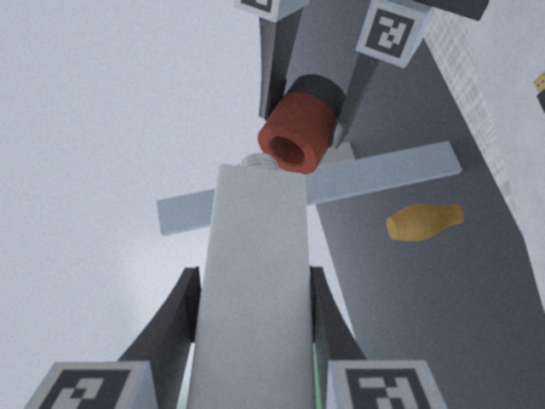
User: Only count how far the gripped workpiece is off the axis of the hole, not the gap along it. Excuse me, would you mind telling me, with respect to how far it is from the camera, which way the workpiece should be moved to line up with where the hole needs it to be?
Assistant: Farther from the camera
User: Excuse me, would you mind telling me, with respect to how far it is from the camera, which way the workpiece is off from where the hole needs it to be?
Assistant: Too near the camera
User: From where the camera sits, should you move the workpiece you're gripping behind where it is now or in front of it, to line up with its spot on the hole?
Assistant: Behind
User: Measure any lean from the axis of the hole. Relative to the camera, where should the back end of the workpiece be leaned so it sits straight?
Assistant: Away from the camera
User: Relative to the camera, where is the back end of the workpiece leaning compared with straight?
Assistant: Toward the camera
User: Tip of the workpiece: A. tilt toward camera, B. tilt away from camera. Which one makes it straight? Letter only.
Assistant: A
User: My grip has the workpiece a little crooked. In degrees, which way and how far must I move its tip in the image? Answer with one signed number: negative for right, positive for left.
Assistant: -19°
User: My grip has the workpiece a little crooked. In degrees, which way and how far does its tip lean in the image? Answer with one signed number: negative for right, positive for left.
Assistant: 19°
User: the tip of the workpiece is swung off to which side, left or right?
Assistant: left
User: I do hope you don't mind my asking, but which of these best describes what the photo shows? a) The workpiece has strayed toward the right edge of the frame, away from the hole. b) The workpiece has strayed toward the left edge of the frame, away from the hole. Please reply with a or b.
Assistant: b
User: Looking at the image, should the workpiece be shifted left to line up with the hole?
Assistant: No
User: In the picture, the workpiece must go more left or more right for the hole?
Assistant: More right
